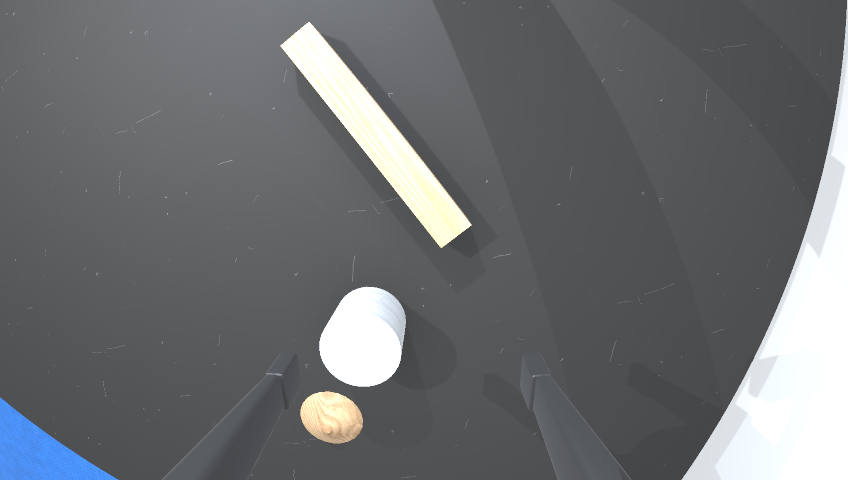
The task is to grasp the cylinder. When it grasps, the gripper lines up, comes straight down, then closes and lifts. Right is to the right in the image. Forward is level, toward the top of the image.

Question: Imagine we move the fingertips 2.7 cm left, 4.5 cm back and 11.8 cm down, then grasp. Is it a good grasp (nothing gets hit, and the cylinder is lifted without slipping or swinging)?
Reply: Yes.

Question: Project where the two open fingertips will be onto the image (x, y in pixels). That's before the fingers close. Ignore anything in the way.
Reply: (315, 346) and (446, 347)

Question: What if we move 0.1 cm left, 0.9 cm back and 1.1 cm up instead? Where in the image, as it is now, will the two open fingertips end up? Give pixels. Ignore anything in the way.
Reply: (293, 401) and (522, 402)

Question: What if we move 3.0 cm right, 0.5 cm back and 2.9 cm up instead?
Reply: (359, 421) and (610, 412)

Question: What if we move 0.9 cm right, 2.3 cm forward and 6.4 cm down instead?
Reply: (345, 278) and (517, 276)

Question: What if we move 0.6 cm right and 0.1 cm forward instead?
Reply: (313, 368) and (535, 368)

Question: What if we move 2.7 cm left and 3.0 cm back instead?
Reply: (254, 421) and (455, 430)

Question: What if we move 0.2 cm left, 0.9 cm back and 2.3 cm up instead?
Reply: (282, 415) and (525, 418)

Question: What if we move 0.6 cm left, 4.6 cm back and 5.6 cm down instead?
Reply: (323, 394) and (484, 395)
